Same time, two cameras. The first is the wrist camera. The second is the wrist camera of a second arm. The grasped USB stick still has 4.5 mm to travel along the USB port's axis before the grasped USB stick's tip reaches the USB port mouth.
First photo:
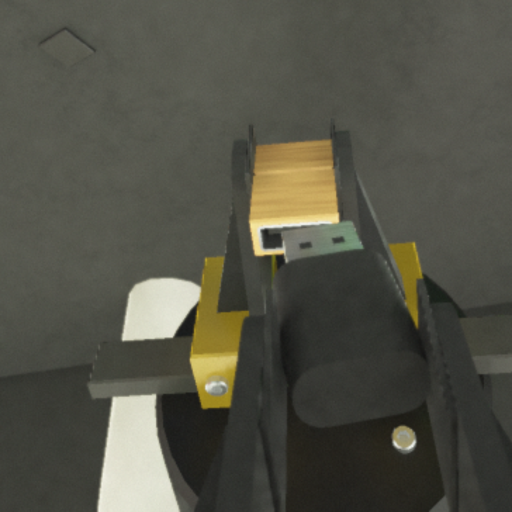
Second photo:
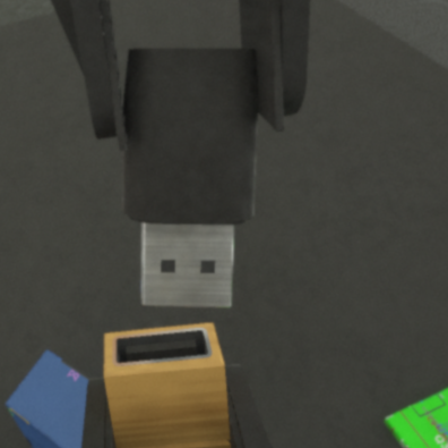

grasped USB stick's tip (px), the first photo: (318, 237)
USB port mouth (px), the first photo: (295, 236)
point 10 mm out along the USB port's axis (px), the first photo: (296, 279)
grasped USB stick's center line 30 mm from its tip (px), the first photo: (355, 363)
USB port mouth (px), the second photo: (160, 346)
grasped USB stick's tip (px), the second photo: (184, 300)
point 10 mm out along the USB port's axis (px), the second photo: (153, 284)
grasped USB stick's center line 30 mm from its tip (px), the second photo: (190, 82)
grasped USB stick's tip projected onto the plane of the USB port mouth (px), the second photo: (187, 326)
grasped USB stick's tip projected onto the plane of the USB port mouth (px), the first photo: (317, 219)
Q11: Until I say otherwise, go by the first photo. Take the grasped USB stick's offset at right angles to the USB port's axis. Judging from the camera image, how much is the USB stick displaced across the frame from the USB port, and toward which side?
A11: 4 mm toward the right
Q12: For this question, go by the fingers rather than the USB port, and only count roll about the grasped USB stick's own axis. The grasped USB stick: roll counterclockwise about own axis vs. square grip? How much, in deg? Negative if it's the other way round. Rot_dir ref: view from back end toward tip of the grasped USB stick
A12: 1
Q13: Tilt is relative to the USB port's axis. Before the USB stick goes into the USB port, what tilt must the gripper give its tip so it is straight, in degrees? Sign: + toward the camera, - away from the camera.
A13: +13°
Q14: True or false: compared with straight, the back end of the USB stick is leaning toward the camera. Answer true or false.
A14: true
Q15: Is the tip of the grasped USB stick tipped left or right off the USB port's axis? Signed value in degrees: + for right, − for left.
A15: -7
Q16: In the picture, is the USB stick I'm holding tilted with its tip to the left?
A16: Yes
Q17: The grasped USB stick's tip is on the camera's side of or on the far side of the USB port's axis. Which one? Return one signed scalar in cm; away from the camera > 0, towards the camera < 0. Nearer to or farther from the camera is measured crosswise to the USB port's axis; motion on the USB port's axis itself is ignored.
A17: -0.4
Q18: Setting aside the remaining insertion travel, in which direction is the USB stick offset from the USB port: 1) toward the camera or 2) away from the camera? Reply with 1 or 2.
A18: 1
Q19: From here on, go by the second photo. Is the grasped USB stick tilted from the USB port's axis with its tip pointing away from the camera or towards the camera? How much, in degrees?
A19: towards, 13°
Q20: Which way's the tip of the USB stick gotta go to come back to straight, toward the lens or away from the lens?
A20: Away
